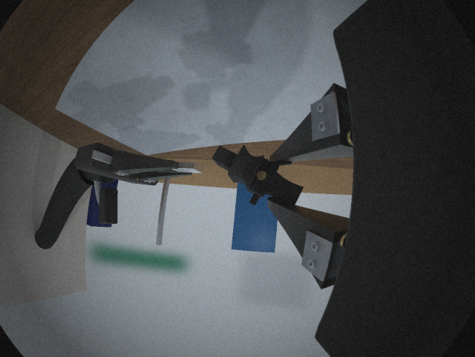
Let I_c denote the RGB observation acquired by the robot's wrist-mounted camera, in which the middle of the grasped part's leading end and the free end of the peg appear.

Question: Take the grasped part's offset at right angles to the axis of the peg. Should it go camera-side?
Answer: No.
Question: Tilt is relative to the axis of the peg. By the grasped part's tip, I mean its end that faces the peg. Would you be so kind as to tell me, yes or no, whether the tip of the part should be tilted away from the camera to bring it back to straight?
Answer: Yes
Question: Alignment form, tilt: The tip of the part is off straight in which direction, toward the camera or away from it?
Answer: The tip is off straight by 5° toward the camera.
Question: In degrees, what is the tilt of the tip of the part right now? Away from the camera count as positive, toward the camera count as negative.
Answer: -5°
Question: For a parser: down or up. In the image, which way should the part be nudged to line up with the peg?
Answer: down
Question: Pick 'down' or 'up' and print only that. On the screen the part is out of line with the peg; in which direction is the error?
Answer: up
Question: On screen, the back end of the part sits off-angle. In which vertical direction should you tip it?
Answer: Up
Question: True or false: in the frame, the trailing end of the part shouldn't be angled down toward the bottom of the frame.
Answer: True
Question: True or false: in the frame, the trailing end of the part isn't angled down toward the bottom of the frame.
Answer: False
